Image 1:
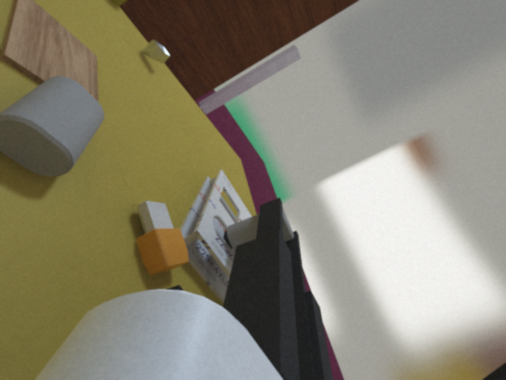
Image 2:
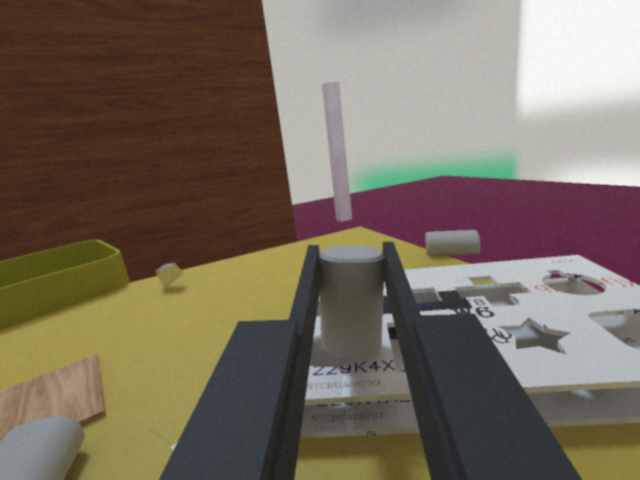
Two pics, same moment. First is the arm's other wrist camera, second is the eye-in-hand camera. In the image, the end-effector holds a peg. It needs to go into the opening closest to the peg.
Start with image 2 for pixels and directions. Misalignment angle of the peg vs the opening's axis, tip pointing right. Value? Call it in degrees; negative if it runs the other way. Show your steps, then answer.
Tip at (351, 345)
30 mm back along its center line: (351, 280)
If it were straight, that would be at (344, 281)
The difference has a component of 7.5 px right
At about 2.48 px/mm, that's 7.5 / 2.48 = 3.0 mm
Its back end leans asin(3.0 / 30) = 6° that way, so its tip points left
Answer: -6
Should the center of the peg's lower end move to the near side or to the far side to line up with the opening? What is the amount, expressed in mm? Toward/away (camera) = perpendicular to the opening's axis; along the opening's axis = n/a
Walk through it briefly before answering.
Image 2: tip at (351, 345), opening at (334, 348)
Image 1: tip at (233, 242), opening at (224, 233)
Let g be the gap along the axis, d the offset away from image 2's camera, and s the offset to the right in image 2
s ≈ 7.5 mm
In image 2 it looks 0.4 mm out along the axis: 0.82 g + 0.57 d - 0.02 s = 0.4
In image 1 it looks 8.5 mm across the axis (down is positive): -0.52 d + 0.85 s = 8.5
Solving: g = 3.5 mm, d = -4.1 mm
Answer: 4.1 mm to the far side
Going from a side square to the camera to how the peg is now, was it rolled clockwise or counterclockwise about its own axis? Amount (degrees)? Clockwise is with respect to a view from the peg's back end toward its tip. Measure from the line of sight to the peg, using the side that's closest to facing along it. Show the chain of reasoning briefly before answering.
Across its tip, its midline runs from (324, 344) to (378, 345)
Square to the camera, that would run from (324, 344) to (378, 346)
So it's rolled about 1° counterclockwise
Answer: 1° counterclockwise
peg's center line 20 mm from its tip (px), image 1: (259, 232)
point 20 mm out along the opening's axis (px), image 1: (248, 222)
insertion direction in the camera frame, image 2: [0.11, 0.95, 0.29]
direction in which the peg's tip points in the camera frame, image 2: [0.01, 0.96, 0.27]
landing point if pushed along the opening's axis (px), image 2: (351, 352)
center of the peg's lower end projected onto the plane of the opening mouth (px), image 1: (229, 244)
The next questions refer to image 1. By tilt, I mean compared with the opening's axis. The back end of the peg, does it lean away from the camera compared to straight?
Yes
